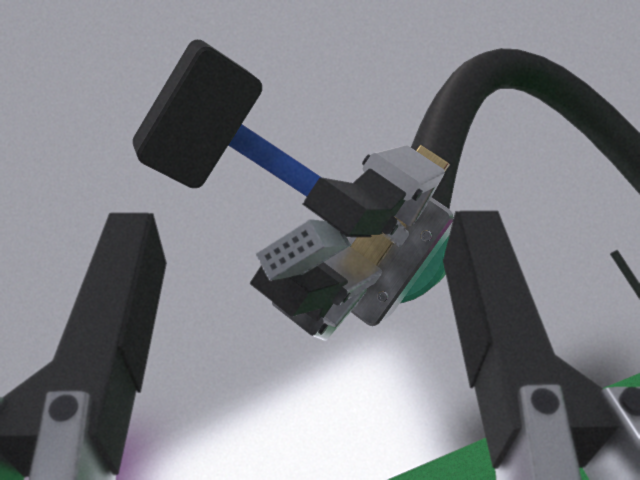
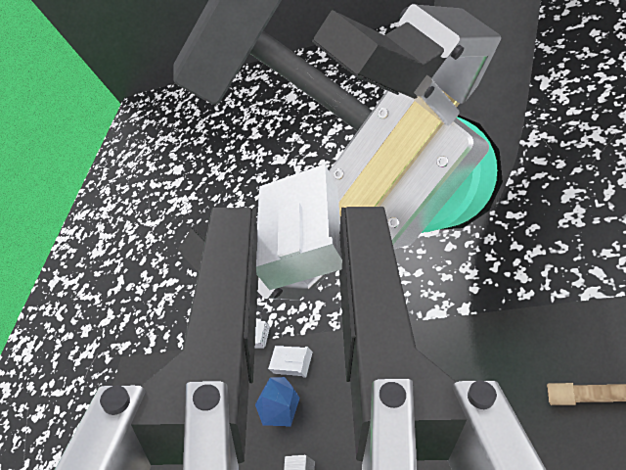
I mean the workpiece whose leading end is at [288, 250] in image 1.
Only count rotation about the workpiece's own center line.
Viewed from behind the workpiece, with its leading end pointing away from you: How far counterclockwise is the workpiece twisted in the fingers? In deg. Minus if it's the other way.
24.2
